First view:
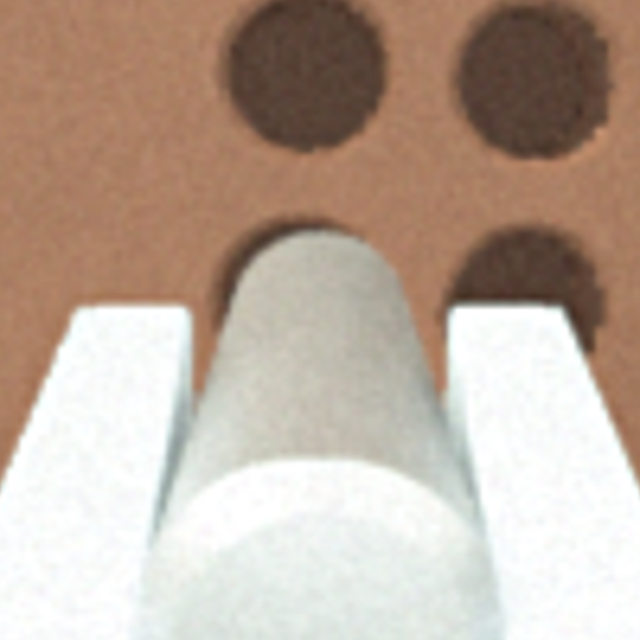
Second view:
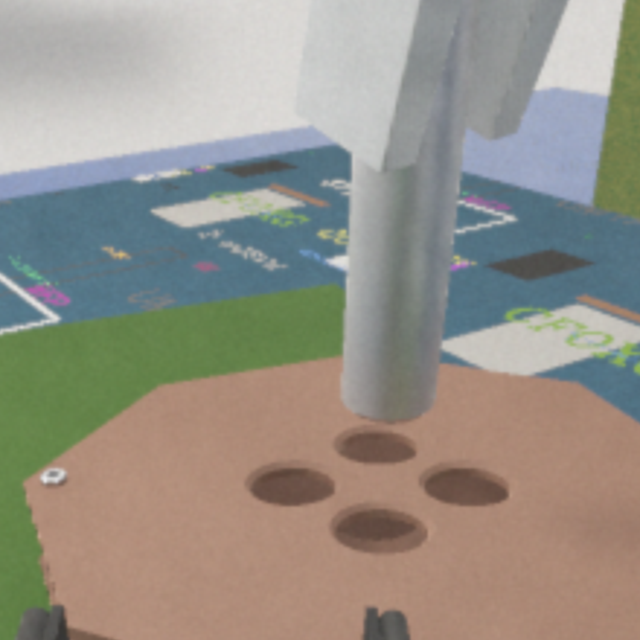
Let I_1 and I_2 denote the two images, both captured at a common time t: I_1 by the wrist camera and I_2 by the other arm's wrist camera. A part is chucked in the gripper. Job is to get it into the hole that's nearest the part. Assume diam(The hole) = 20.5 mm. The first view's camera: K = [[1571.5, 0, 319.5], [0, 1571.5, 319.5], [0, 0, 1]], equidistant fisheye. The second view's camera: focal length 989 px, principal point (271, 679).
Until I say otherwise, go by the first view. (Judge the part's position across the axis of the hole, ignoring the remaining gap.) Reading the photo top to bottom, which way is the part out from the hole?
Toward the top

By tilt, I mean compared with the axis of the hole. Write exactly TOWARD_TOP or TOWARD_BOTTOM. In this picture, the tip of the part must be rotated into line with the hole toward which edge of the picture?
TOWARD_BOTTOM

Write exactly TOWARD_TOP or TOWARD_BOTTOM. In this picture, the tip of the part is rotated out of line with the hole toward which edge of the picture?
TOWARD_TOP

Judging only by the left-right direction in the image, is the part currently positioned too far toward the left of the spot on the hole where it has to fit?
No

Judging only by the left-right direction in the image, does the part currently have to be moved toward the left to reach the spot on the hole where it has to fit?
Yes

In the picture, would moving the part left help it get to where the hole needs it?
Yes
